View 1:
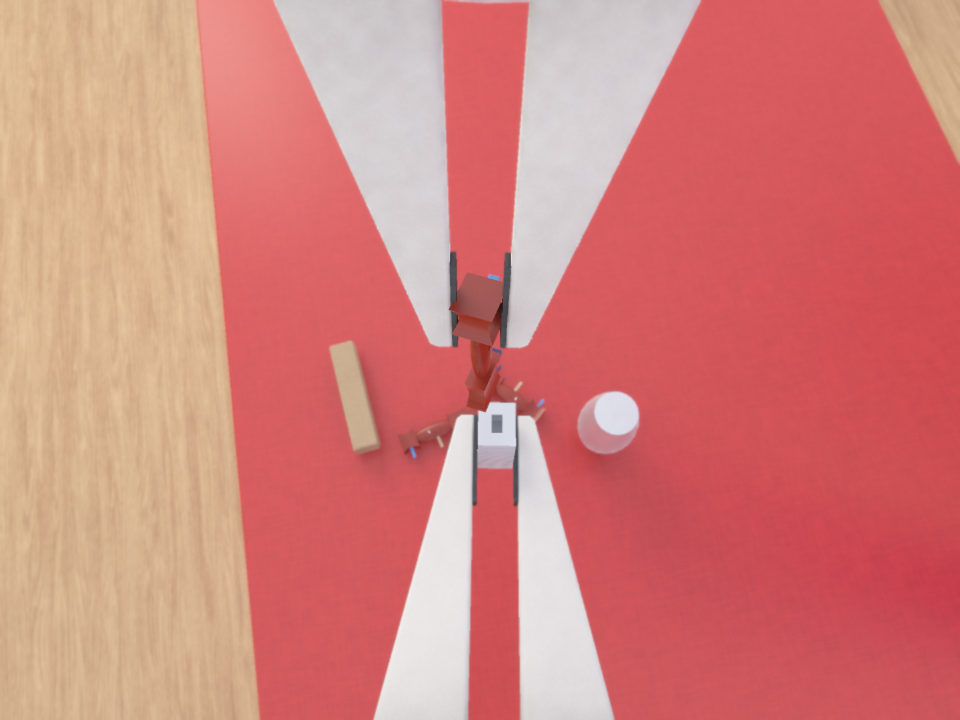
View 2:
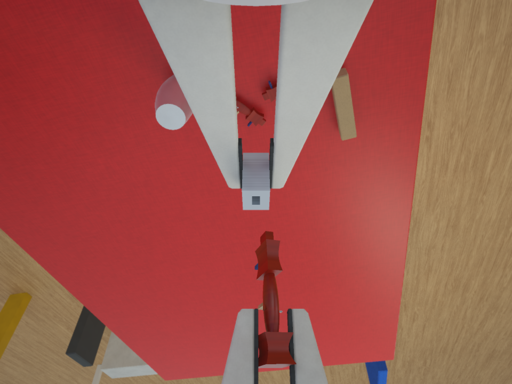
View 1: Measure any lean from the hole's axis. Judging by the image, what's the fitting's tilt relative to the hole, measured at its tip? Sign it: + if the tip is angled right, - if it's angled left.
2.6°

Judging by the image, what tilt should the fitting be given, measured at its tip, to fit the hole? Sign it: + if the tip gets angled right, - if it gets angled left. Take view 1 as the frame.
-2.6°

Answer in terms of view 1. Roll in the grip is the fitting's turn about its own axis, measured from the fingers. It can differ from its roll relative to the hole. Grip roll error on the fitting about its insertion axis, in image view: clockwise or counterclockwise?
clockwise

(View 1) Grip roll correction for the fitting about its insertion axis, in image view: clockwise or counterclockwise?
counterclockwise

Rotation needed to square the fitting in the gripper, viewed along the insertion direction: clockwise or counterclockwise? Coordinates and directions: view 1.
Counterclockwise

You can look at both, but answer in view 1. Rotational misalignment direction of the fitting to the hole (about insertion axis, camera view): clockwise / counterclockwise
clockwise

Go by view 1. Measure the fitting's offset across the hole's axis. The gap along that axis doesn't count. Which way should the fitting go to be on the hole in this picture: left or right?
right

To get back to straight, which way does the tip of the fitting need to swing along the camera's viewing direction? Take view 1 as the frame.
Away from the camera

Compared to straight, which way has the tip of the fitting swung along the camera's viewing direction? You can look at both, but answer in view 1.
Toward the camera
